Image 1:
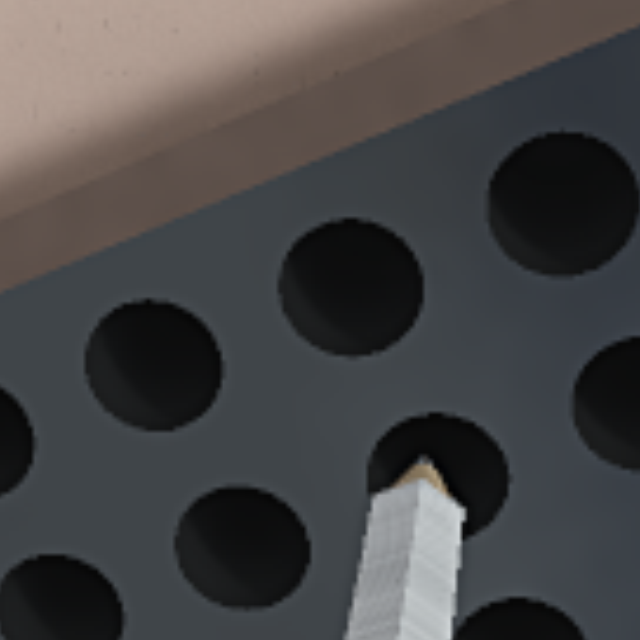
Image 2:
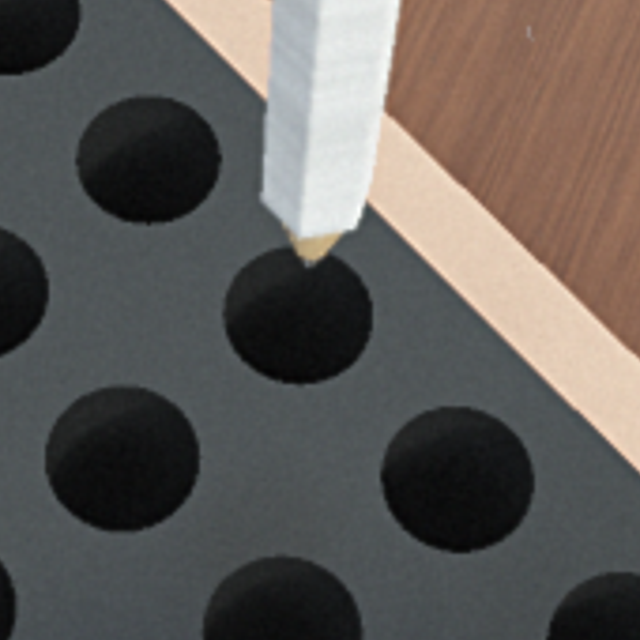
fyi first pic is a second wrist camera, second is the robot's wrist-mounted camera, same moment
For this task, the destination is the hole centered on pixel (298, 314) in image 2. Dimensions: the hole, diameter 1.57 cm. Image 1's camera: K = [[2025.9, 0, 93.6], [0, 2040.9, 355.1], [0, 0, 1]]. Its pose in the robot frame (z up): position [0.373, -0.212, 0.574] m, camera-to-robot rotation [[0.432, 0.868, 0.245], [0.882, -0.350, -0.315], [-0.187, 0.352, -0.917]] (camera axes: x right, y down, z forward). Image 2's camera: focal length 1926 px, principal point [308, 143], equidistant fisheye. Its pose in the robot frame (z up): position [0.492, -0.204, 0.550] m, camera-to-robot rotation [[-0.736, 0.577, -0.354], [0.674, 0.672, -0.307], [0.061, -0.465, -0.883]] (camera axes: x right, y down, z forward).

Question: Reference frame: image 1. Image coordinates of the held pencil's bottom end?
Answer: [424, 461]
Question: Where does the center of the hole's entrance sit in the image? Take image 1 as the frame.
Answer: [350, 288]
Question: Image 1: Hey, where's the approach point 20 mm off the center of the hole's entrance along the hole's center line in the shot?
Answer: [336, 354]
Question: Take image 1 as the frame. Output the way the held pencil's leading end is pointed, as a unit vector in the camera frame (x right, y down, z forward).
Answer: [0.21, -0.36, 0.91]
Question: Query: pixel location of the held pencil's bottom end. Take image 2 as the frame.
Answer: [309, 262]
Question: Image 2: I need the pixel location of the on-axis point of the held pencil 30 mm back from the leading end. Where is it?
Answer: [328, 82]
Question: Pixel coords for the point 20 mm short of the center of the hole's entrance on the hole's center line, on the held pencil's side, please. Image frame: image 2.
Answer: [310, 233]
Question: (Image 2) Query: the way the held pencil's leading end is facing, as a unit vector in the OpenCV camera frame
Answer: [-0.04, 0.48, 0.88]
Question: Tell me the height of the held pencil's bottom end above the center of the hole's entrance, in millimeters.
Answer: 36 mm
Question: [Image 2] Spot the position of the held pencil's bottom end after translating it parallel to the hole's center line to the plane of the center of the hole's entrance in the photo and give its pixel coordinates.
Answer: [287, 406]
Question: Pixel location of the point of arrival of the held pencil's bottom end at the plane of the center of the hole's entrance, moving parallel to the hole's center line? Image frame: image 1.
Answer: [437, 328]
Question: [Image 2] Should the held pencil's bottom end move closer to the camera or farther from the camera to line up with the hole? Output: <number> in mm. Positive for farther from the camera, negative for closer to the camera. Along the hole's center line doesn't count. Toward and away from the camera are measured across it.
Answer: 10
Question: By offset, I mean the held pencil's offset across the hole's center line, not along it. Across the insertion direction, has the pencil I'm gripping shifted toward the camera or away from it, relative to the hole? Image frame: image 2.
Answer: It has shifted toward the camera.
